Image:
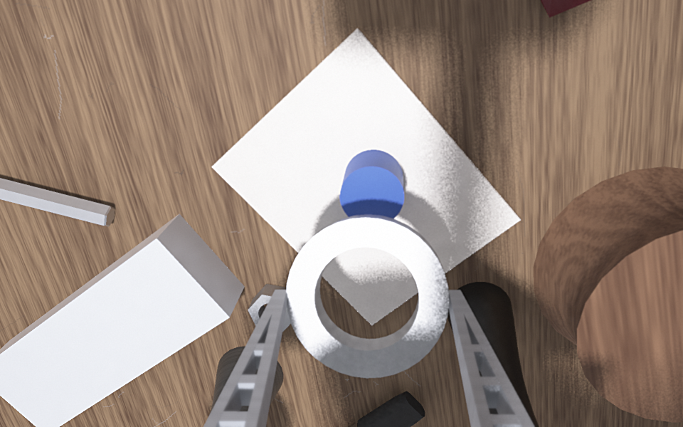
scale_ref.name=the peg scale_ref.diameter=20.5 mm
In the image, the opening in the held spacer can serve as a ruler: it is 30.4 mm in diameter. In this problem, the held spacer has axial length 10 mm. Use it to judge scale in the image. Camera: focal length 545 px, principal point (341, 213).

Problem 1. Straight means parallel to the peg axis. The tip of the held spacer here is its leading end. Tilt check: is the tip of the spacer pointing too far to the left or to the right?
right
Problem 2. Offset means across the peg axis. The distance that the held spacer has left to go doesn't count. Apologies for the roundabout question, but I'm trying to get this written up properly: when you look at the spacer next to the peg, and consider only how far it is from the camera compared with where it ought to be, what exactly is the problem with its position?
It's too far from the camera
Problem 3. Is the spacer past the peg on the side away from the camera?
Yes
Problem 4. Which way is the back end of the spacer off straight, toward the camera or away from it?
Toward the camera, by 17°.
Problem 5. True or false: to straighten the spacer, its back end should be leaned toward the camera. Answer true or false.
false
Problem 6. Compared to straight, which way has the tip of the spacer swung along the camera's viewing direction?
Away from the camera
